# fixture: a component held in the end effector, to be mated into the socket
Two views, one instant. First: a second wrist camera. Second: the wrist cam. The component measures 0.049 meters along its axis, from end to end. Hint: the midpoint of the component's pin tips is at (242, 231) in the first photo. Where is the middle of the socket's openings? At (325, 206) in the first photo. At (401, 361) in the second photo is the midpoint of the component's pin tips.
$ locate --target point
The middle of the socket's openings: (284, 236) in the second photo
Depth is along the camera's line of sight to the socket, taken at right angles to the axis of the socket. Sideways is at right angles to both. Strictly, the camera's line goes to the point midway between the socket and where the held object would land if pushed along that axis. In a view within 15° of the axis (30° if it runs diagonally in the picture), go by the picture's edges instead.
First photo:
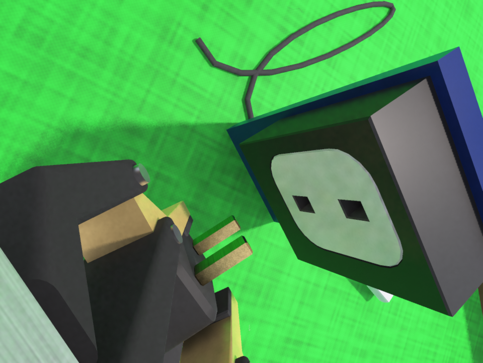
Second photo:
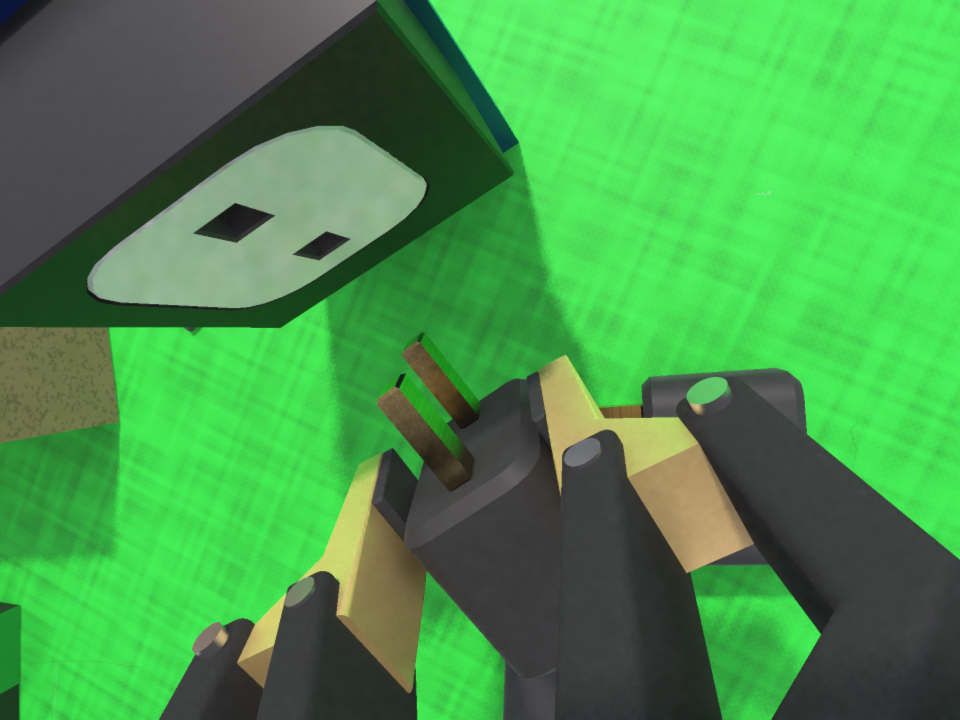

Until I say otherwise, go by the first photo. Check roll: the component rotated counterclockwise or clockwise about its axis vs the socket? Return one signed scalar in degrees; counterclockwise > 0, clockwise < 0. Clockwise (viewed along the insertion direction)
0

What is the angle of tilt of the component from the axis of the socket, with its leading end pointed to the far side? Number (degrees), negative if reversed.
-18

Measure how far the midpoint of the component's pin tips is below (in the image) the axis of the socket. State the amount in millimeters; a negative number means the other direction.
-9.0

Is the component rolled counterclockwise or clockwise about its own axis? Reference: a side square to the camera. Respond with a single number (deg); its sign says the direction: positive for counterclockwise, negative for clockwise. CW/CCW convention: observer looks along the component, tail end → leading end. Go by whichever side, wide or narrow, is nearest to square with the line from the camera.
-21

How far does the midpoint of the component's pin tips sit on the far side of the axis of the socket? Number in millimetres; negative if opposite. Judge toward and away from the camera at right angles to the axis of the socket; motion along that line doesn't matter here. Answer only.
17.9

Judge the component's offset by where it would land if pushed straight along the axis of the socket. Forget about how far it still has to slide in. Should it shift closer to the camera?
Yes
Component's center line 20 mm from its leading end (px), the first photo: (189, 265)
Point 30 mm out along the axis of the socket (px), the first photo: (244, 269)
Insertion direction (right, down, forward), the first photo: [0.78, -0.51, 0.36]
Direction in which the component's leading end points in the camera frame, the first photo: [0.84, -0.54, 0.04]
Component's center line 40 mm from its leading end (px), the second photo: (548, 543)
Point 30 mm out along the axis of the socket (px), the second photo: (396, 438)
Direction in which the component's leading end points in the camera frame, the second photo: [-0.60, -0.77, -0.22]
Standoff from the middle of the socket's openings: 19.3 mm
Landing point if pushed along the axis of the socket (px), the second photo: (342, 256)
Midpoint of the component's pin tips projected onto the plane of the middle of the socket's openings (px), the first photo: (286, 199)

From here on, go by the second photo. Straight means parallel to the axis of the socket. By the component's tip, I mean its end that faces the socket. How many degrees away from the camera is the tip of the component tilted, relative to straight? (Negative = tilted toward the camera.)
-16°

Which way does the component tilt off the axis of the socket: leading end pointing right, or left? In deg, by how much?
Left, 10 degrees

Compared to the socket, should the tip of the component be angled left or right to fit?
Right.
